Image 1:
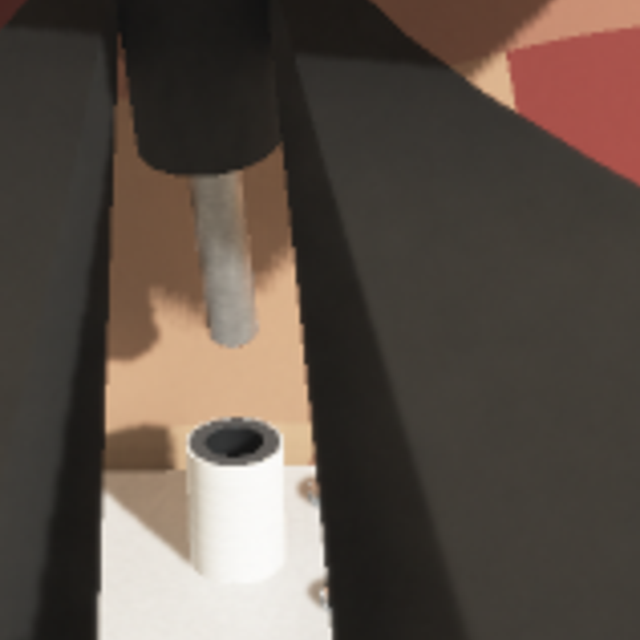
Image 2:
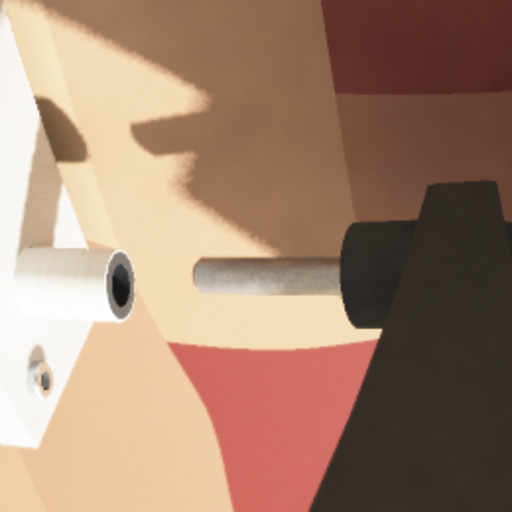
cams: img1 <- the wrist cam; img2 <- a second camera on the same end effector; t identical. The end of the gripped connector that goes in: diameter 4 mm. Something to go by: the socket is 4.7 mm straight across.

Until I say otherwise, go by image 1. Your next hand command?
Tilt the gripped connector's tail end 5 deg right and 6 deg away from the camera, pivoting on its tip. Shift the gripped connector 2 mm towards the camera. Then guide it straight in.
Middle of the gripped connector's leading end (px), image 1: [234, 337]
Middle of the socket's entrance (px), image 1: [234, 442]
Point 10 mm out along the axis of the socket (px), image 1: [231, 332]
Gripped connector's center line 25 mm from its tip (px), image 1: [199, 55]
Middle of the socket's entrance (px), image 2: [120, 285]
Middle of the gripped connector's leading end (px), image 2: [198, 275]
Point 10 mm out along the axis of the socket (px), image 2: [207, 287]
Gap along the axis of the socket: 8 mm
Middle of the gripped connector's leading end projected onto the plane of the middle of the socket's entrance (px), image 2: [127, 274]
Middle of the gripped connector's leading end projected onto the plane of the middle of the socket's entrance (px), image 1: [236, 427]

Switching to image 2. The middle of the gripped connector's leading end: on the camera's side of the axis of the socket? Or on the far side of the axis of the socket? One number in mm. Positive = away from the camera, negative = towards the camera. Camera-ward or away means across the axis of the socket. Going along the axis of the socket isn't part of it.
2

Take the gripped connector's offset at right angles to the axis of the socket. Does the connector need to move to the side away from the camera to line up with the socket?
No
